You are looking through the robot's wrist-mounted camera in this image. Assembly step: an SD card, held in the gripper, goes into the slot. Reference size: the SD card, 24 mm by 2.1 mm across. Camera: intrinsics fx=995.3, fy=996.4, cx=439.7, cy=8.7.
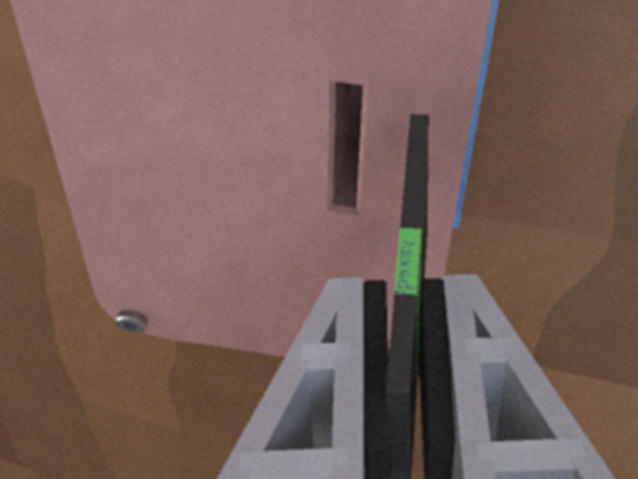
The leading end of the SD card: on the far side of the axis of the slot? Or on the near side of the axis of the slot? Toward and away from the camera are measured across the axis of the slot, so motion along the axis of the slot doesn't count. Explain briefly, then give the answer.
Leading end at (419, 178), slot at (346, 152)
Gap along the axis ≈ 5.8 mm
Pushed straight in, it lands at (425, 140)
Its miss has a component of 26.3 px to the near side
Scale that way ≈ 4.98 px/mm
Offset = 26.3 / 4.98 = 5.3 mm
=> Near side

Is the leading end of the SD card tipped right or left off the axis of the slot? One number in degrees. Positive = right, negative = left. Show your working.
Leading end at (419, 178)
30 mm back along its center line: (400, 428)
If it were straight, that would be at (380, 426)
The difference has a component of 20.1 px right
At about 10.24 px/mm, that's 20.1 / 10.24 = 2.0 mm
Its back end leans asin(2.0 / 30) = 4° that way, so its leading end points left
=> -4

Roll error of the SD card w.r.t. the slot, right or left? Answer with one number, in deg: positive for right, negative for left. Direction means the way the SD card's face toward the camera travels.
-4
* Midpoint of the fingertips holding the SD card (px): (402, 311)
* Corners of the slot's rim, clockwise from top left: (334, 84), (362, 88), (355, 212), (331, 208)
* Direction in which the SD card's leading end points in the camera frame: [0.05, -0.69, 0.72]
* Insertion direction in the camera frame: [0.11, -0.68, 0.72]
